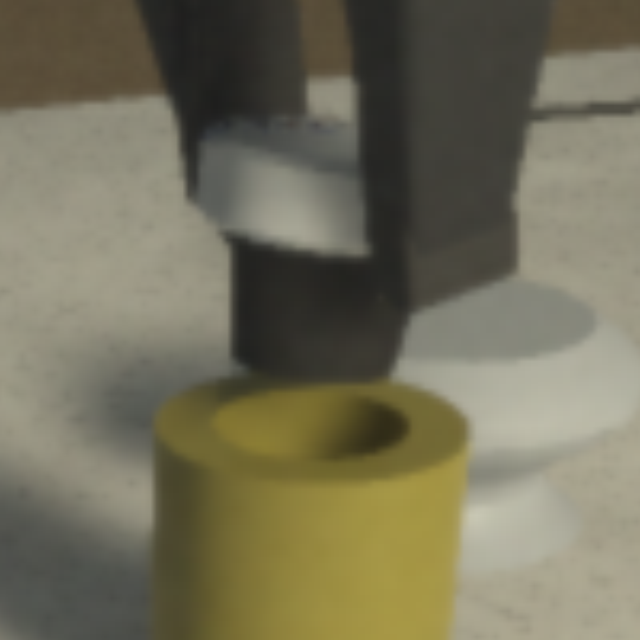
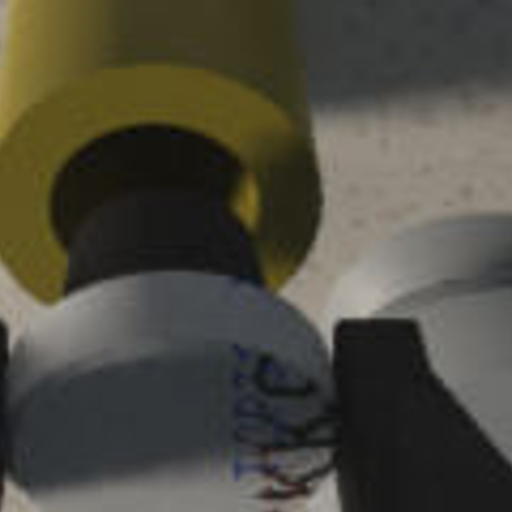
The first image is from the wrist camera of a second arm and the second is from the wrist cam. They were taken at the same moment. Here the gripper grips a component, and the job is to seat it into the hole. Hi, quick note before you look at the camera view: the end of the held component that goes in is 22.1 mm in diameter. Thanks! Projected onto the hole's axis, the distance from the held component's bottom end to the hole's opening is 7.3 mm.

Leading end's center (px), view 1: (311, 361)
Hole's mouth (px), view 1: (311, 423)
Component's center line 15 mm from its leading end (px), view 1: (330, 231)
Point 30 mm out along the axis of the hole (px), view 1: (326, 167)
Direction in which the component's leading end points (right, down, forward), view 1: [-0.06, 0.91, 0.42]
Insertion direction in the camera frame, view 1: [0.04, 0.88, 0.48]
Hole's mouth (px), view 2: (153, 210)
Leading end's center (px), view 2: (162, 255)
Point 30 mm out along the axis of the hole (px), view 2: (155, 416)
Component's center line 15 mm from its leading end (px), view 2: (168, 369)
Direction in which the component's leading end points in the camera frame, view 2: [-0.04, -0.70, 0.72]
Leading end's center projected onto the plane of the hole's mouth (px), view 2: (161, 211)
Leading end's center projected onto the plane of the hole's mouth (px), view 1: (307, 420)
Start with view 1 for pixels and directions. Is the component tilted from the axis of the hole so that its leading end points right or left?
Left
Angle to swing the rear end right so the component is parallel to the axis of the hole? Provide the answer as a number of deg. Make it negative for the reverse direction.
-5
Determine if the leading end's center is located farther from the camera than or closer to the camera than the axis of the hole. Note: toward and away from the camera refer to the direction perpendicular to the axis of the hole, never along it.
Farther
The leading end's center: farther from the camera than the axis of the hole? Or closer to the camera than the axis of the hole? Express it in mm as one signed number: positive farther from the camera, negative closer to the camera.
0.8
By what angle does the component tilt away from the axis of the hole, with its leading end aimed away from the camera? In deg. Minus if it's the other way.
-5
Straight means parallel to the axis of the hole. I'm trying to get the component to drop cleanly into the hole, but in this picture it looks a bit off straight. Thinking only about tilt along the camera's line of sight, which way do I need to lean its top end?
Toward the camera
